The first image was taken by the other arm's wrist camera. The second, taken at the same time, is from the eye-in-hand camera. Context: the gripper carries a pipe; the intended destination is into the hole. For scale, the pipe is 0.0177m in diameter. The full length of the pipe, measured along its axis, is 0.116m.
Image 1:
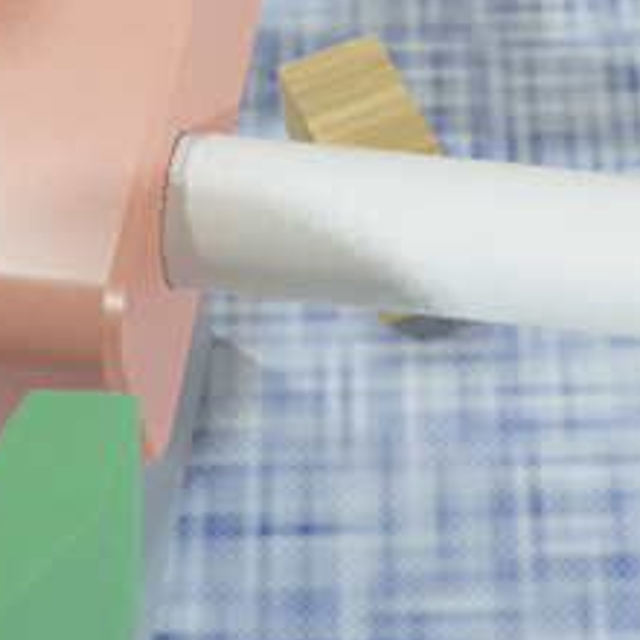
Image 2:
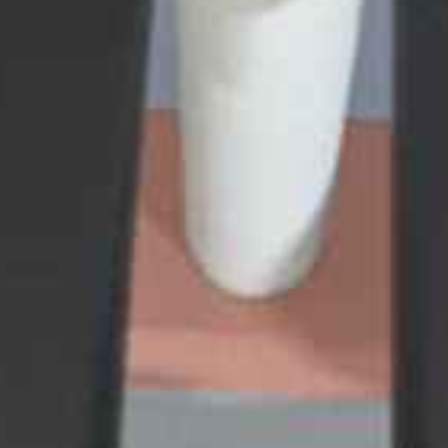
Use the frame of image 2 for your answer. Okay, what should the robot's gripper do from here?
It's lined up and straight, so push it straight in.
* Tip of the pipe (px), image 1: [182, 210]
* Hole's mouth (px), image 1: [180, 210]
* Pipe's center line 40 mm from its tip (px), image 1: [537, 246]
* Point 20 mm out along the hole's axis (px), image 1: [356, 227]
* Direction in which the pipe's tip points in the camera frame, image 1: [-0.99, -0.10, 0.05]
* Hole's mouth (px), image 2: [255, 237]
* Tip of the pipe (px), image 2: [254, 236]
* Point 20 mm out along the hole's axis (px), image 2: [256, 178]
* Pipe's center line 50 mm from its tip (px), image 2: [264, 66]
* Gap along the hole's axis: 0.3 mm
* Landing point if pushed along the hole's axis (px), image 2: [254, 237]
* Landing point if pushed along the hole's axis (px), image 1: [180, 209]
